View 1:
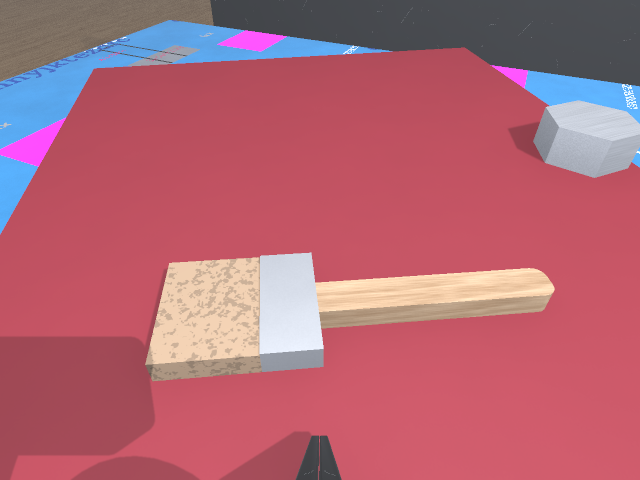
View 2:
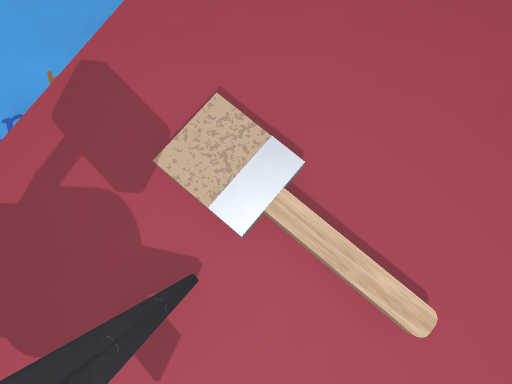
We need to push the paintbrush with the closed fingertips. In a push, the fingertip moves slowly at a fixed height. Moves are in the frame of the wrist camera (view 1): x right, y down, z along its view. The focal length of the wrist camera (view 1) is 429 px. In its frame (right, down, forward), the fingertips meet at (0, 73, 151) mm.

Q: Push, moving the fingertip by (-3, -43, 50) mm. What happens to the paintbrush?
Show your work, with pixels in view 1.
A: The push goes from (319, 447) to (313, 304).
In view 1, it goes mostly up.
The center of mass is at (312, 305).
The push's line passes through the center of mass.
Pushing up, through the center of mass, slides it with almost no turn.
Answer: It slides along with almost no turn.

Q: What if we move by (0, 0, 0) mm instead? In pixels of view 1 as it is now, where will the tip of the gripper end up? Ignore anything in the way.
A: (319, 448)
